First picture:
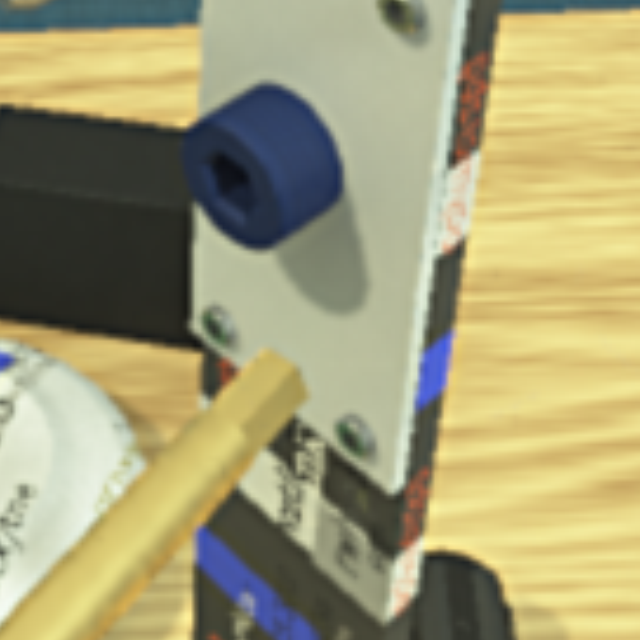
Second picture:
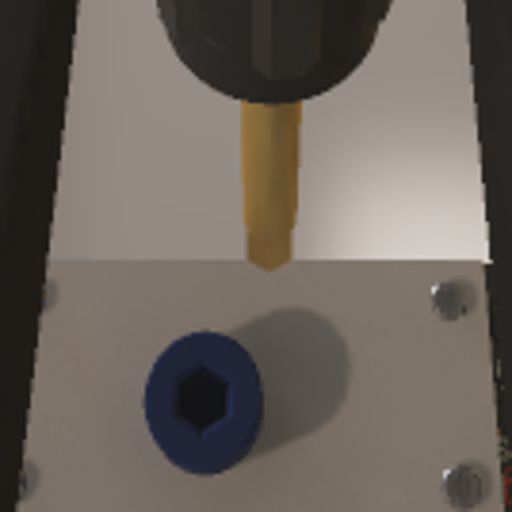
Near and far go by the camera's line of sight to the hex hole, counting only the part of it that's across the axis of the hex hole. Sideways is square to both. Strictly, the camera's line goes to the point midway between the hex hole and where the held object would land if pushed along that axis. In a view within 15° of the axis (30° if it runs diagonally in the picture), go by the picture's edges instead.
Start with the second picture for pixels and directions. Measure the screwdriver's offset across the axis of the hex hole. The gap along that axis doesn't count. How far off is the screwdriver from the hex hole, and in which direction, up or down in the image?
16 mm up

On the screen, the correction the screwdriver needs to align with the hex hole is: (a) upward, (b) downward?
(b) downward

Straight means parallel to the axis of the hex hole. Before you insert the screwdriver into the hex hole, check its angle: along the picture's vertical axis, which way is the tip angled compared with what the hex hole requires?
Down

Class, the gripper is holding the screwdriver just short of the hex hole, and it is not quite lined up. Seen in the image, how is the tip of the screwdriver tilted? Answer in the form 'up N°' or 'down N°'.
down 9°

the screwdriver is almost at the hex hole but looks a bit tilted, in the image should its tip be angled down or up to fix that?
its tip should be angled up.

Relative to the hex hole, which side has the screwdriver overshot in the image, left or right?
Right

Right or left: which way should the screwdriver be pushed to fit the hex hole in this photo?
It should be pushed to the left.
